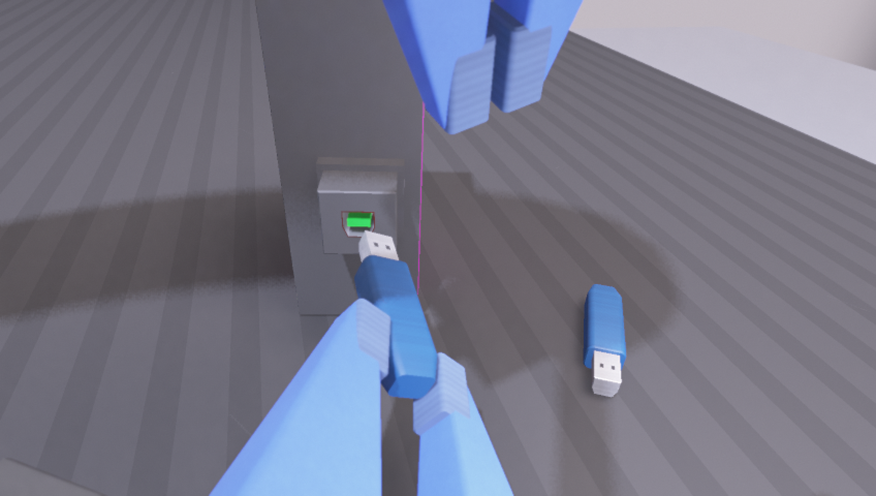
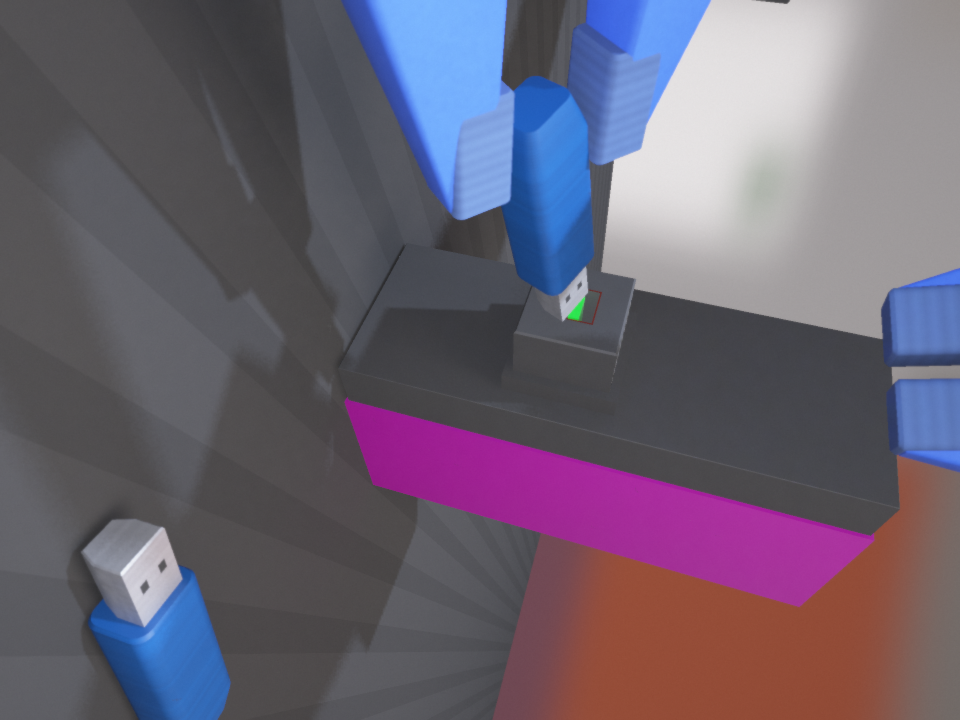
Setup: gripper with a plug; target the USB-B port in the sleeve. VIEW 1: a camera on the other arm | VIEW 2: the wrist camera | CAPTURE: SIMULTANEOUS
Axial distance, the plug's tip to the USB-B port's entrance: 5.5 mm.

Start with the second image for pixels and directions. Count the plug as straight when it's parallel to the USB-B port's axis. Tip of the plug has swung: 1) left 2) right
2
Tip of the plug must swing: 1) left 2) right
1
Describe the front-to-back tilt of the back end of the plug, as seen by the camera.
Leaning toward the camera
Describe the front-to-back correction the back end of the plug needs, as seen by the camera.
Leaning away from the camera
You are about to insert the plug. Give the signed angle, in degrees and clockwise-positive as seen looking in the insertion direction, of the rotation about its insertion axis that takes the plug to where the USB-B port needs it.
-25°
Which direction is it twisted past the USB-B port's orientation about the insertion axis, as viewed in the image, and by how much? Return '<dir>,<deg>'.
clockwise,25
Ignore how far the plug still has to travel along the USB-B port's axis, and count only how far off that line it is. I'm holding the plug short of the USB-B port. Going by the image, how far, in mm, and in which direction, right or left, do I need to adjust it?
3.3 mm, right
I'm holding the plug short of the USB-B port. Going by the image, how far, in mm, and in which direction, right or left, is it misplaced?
3.3 mm, left
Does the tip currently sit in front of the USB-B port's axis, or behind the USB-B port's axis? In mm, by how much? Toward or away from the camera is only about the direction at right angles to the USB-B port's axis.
In front, 3.9 mm
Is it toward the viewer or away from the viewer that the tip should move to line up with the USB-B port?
Away
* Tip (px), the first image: (373, 243)
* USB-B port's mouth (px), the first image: (358, 224)
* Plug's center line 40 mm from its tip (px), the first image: (402, 353)
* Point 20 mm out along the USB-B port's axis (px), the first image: (352, 265)
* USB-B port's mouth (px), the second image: (576, 303)
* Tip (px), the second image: (560, 298)
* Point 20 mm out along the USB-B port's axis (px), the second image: (586, 230)
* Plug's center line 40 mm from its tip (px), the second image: (539, 153)
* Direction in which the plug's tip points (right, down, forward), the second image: [0.18, 0.44, 0.88]
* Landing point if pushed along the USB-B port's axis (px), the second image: (558, 316)
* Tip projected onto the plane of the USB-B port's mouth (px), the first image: (374, 232)
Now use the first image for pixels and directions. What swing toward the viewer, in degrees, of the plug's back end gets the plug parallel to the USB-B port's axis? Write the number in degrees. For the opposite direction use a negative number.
3
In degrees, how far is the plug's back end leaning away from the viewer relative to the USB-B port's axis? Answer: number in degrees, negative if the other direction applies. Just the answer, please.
3
